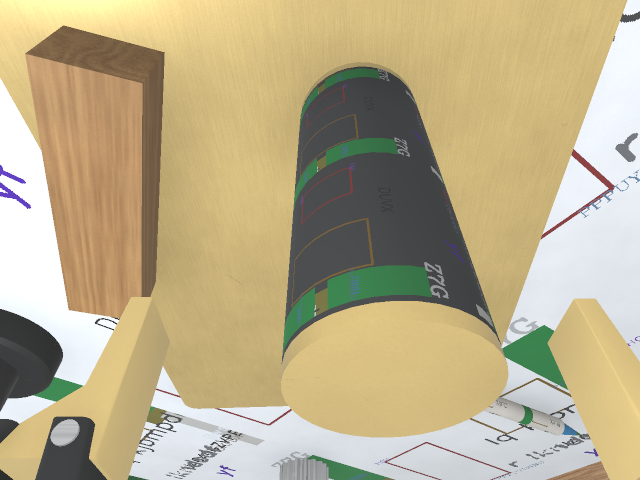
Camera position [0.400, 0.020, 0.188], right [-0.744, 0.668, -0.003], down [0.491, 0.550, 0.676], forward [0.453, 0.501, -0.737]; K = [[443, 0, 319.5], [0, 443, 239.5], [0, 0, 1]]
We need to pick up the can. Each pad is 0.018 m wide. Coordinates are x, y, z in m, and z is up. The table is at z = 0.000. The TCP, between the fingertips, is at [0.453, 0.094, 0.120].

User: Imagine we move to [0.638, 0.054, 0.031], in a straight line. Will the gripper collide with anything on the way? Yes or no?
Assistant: Yes

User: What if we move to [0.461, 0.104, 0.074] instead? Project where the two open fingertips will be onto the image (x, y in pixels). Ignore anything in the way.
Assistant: [208, 237] and [495, 237]
